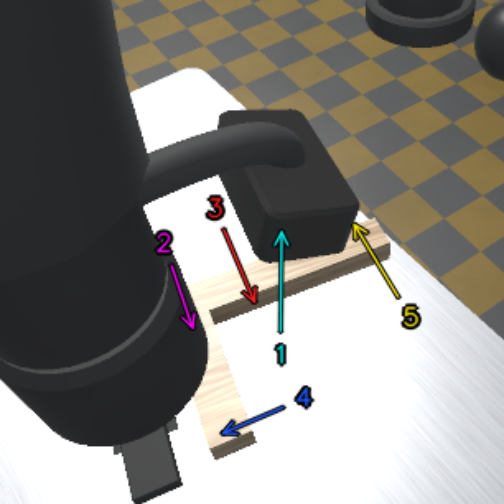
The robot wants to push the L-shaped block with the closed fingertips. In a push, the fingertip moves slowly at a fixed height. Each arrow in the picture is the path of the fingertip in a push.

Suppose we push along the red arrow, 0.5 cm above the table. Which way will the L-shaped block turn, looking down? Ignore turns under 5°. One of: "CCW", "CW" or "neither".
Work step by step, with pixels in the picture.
The push goes from (223, 229) to (254, 301).
In the picture, it goes mostly down.
The center of mass is at (257, 311).
The push's line passes through the center of mass.
Pushing down, through the center of mass, slides it with almost no turn.
Answer: neither
